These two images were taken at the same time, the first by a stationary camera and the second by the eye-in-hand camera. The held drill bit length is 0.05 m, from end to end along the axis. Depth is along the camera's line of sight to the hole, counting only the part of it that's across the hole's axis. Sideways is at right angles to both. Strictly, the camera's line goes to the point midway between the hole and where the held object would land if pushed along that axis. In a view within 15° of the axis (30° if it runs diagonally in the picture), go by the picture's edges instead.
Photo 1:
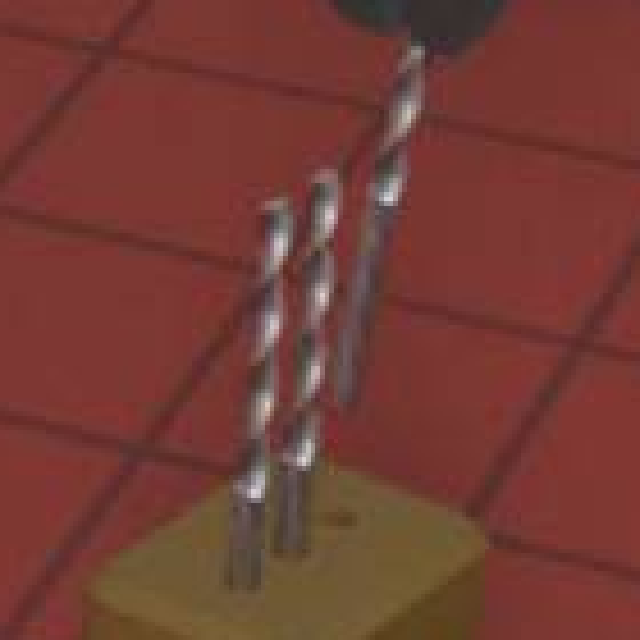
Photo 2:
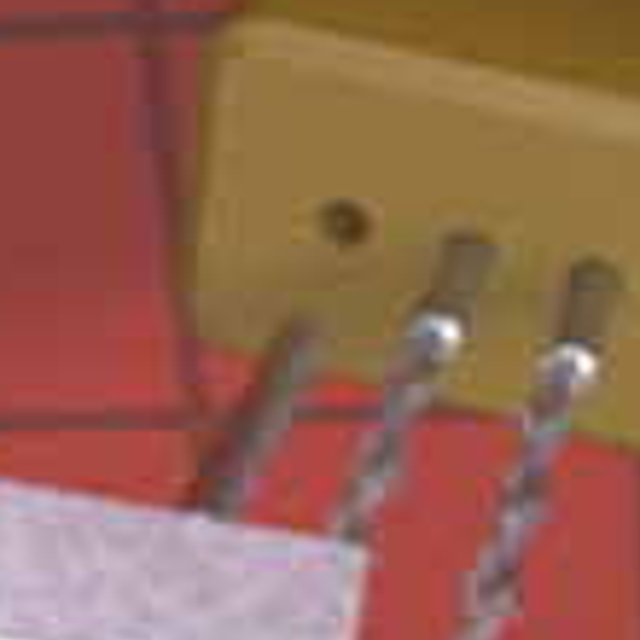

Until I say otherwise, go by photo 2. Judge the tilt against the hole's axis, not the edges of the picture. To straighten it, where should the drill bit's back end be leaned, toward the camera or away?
It should be leaned away from the camera.
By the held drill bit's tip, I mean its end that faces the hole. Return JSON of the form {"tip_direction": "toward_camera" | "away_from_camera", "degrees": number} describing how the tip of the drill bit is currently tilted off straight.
{"tip_direction": "away_from_camera", "degrees": 6}
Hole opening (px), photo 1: (337, 518)
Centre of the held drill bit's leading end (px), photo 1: (342, 403)
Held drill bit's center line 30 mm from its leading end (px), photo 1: (400, 113)
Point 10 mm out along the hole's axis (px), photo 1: (346, 421)
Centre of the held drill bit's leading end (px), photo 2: (304, 337)
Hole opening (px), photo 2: (342, 223)
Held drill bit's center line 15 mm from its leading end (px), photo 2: (232, 470)
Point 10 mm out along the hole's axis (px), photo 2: (299, 312)
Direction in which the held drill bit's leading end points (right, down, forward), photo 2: [0.20, -0.28, 0.94]
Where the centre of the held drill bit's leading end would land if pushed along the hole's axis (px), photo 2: (357, 227)
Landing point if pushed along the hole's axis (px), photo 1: (331, 522)
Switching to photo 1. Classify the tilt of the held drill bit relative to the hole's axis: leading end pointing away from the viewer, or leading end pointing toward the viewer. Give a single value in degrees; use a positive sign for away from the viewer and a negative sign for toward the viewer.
+3
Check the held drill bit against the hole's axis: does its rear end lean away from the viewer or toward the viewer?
Toward
